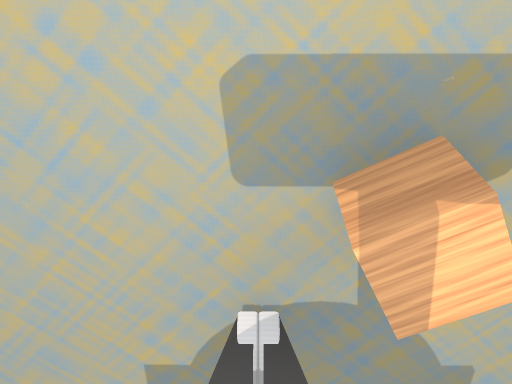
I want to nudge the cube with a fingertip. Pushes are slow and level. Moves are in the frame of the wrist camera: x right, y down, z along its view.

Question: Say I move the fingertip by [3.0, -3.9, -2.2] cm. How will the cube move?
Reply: It slides, and turns clockwise by about 25° (seen from above).
